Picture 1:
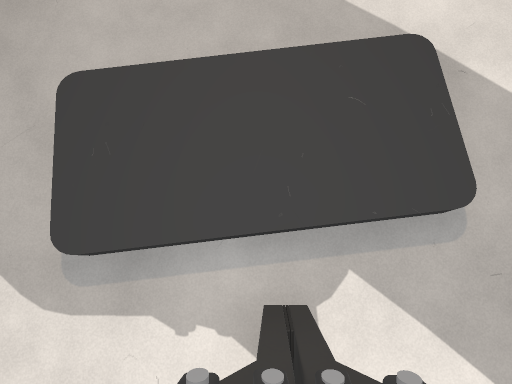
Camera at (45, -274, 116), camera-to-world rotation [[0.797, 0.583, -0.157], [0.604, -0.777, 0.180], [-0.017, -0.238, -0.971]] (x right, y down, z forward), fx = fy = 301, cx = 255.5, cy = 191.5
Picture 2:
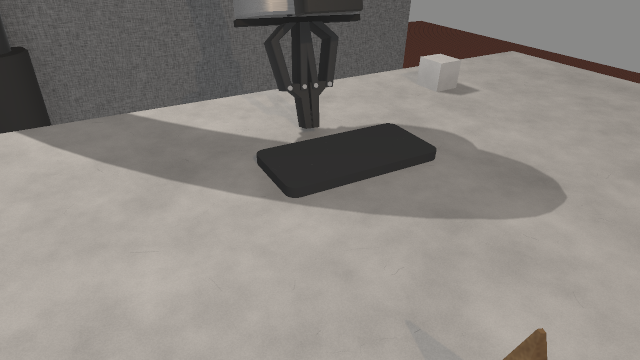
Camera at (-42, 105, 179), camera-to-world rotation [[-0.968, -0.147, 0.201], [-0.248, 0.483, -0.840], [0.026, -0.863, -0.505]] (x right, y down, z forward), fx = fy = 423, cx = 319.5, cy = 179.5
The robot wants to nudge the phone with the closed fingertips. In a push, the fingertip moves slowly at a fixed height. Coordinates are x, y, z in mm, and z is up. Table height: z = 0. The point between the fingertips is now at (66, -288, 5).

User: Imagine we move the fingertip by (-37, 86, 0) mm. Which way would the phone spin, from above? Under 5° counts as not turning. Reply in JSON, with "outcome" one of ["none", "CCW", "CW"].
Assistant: {"outcome": "CCW"}
